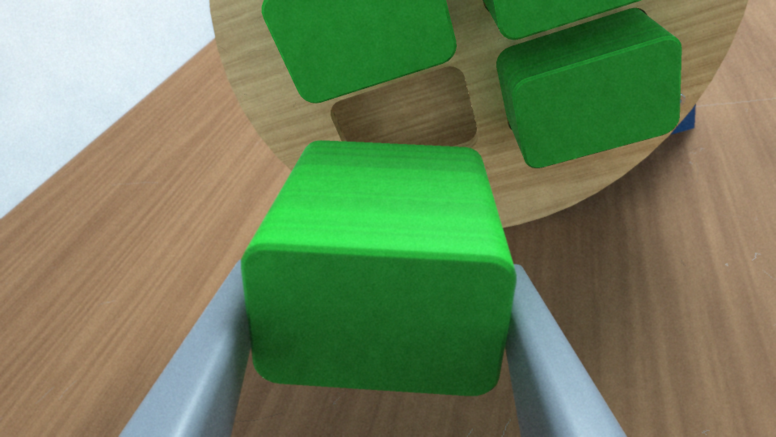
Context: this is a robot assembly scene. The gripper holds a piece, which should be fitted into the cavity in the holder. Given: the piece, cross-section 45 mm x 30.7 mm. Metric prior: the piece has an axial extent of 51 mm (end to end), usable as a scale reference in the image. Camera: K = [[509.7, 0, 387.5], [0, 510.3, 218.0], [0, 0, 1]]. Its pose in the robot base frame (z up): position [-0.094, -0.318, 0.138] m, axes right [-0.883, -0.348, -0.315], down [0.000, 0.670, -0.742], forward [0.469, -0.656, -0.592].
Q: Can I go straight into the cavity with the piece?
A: No. Tilt the piece's tail end 3° right and 11° away from the camera, pivoting on its leading end. Turn it 20° counterclockwise, as seen from its tail end. Shift the piece 5.4 mm right and 5.2 mm away from the camera. Then push it straight in.

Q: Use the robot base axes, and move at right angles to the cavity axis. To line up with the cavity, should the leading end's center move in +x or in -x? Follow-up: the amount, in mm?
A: -x, 3.6 mm

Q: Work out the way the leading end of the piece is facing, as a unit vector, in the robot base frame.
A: [0.36, -0.91, -0.20]

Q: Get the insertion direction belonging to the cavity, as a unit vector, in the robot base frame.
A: [0.37, -0.93, 0.00]
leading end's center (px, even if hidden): (391, 198)
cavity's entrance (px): (405, 125)
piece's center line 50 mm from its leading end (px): (376, 323)
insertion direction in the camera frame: [-0.01, -0.62, 0.78]
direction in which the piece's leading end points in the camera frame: [0.06, -0.47, 0.88]
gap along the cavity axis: 48.7 mm
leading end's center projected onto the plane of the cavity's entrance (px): (389, 112)
